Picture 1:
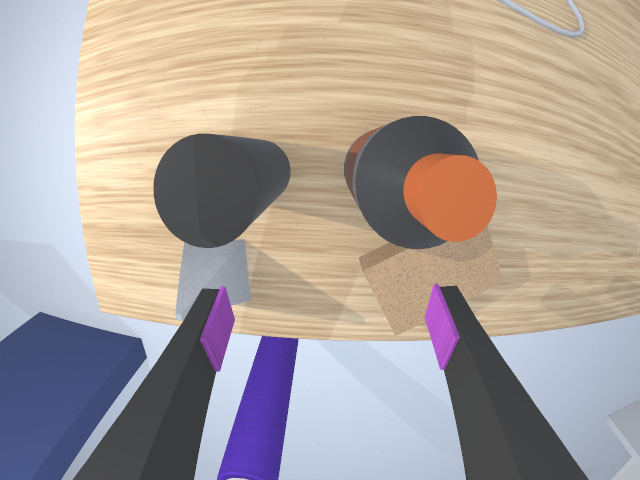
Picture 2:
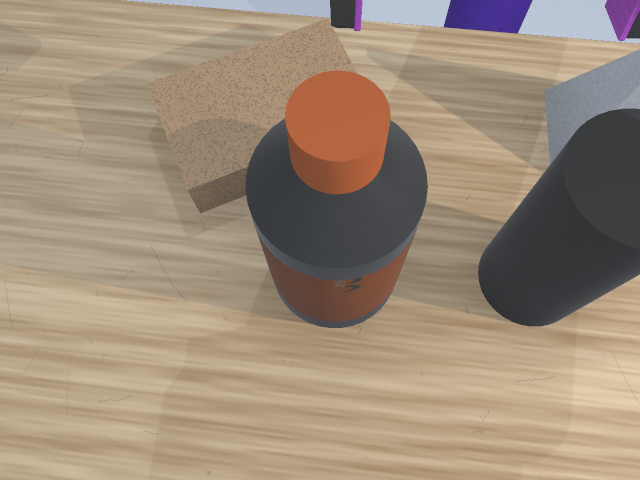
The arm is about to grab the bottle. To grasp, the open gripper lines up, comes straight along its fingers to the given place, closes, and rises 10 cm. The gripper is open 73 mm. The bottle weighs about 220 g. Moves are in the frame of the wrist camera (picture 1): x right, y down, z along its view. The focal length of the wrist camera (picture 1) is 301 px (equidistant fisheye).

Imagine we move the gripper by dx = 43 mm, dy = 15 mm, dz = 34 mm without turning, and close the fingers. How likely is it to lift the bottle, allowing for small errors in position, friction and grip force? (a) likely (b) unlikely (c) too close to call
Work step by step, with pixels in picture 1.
Open fingertips: [341, 319] and [480, 311]
Their height above the table: 98 mm
Way in: clear.
Between the pads: nothing. They close 43 mm to the side of it.
Answer: b

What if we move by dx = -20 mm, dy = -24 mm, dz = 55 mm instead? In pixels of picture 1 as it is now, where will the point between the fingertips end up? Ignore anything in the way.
[289, 237]

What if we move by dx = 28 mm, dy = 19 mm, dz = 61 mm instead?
[375, 313]

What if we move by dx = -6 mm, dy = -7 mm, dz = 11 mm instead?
[314, 281]

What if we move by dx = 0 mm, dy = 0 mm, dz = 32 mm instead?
[327, 289]

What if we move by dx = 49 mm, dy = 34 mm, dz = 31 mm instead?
[424, 354]

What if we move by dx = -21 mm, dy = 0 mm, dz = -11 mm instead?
[266, 311]

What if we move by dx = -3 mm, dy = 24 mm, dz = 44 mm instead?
[320, 331]

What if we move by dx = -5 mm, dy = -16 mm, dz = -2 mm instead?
[314, 259]
